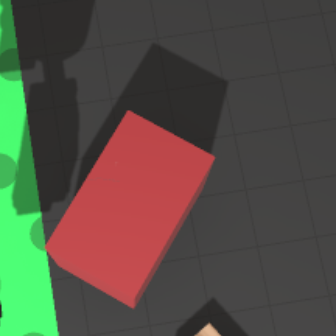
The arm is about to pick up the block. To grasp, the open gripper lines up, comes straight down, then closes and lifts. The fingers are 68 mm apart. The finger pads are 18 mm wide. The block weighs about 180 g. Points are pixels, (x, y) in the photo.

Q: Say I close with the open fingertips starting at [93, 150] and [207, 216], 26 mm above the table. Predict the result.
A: It's held firmly, and lifts cleanly.
